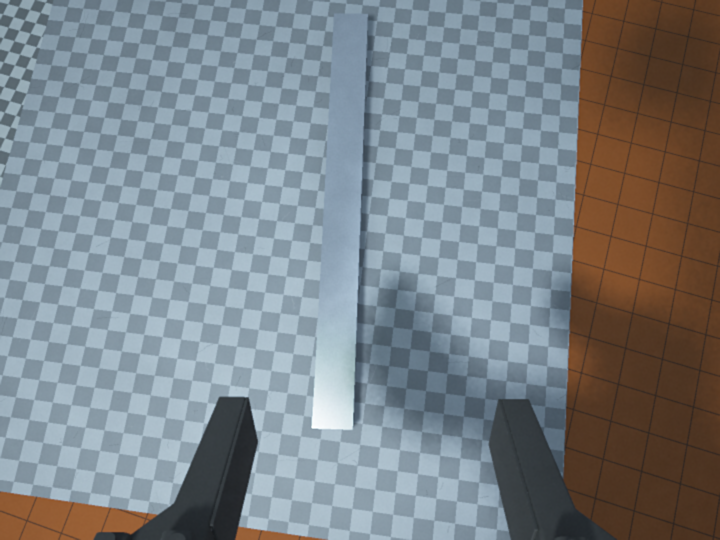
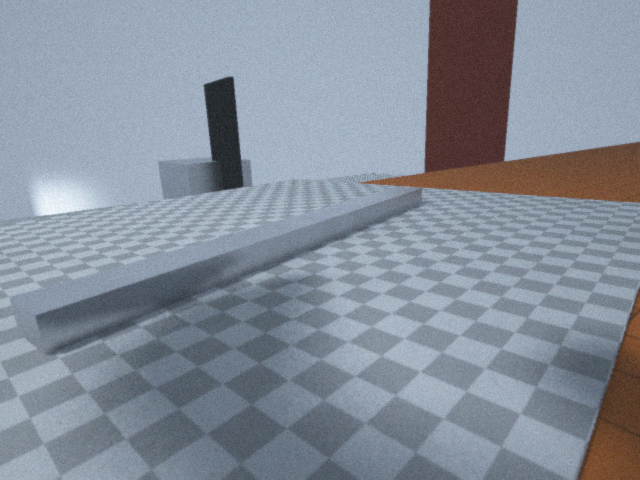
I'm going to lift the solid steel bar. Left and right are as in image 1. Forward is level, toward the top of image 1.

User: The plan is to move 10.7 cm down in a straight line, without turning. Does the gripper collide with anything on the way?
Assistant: No.
